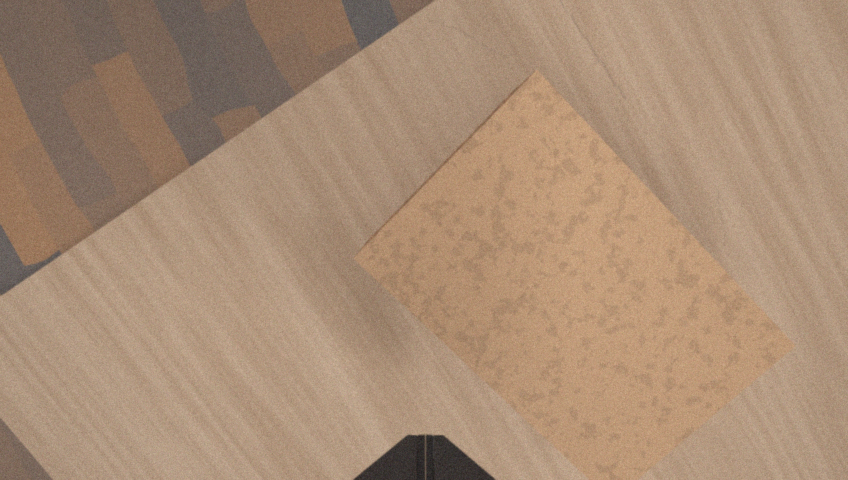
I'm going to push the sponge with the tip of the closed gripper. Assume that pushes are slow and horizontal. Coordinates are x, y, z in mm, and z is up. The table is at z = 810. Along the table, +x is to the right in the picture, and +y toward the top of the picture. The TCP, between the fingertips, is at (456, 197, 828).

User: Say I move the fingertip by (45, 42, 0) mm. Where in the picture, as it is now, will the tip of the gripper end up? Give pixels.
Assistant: (579, 313)

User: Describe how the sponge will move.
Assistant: It slides, and turns counterclockwise by about 25° (seen from above).

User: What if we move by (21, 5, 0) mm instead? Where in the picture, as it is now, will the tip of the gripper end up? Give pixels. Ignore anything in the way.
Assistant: (494, 427)

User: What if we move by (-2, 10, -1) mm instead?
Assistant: (418, 411)

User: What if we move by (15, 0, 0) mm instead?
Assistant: (473, 442)

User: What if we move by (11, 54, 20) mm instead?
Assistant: (470, 292)
